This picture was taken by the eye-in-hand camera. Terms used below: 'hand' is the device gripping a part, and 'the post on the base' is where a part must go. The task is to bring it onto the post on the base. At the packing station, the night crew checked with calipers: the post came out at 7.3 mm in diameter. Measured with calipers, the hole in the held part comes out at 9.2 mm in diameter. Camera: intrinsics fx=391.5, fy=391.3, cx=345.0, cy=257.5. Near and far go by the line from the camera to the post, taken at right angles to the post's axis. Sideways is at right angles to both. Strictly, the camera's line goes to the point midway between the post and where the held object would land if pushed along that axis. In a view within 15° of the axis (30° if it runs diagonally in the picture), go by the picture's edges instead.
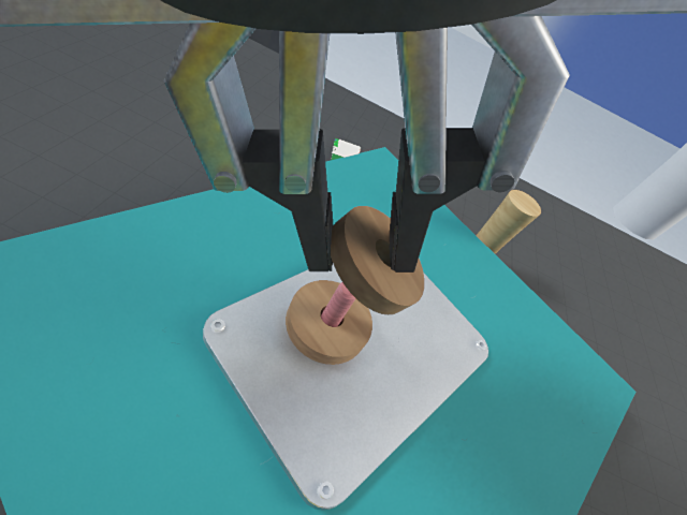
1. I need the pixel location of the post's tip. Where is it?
[349, 288]
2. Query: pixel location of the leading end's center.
[370, 264]
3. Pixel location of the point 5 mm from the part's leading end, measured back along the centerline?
[382, 256]
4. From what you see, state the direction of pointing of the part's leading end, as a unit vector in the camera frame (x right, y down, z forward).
[-0.66, 0.47, 0.59]
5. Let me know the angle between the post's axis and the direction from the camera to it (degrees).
40.2
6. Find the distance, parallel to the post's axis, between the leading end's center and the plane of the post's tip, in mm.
18.7 mm
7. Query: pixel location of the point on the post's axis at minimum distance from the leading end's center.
[370, 254]
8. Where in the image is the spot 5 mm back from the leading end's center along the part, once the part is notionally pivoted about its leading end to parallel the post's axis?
[377, 254]
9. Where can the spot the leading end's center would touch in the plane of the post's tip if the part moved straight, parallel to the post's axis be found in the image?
[348, 298]
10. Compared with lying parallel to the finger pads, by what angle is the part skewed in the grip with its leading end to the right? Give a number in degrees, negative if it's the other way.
-42.7
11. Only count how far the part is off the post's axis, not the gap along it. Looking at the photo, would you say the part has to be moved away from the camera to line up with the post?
Yes
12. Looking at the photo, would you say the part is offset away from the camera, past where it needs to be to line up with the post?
No
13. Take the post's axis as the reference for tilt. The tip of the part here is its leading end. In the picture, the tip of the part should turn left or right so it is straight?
right
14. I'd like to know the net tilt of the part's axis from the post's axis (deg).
21.6
